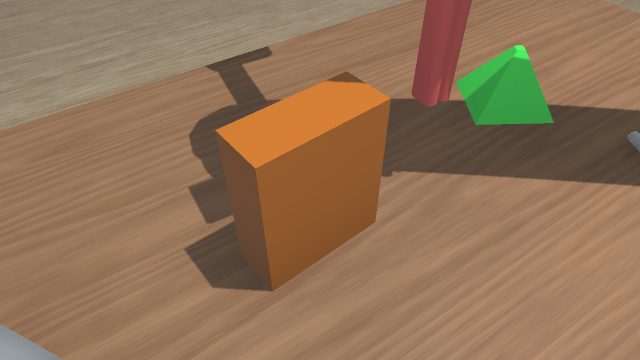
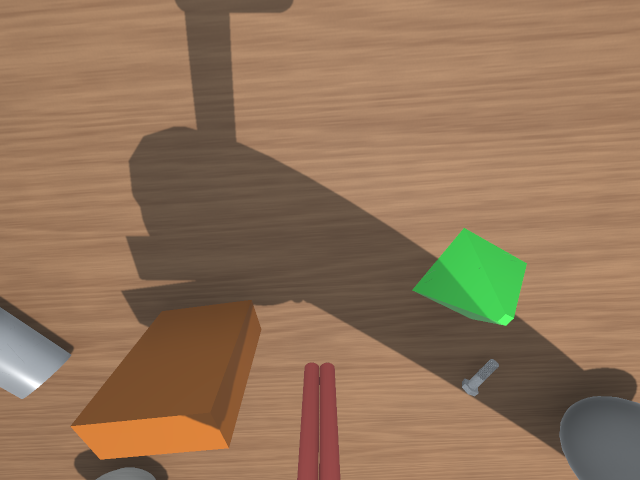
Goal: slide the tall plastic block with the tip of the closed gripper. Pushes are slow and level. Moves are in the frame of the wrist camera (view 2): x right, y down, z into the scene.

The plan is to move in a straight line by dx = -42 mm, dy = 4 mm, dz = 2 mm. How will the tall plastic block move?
It slides along with almost no turn.
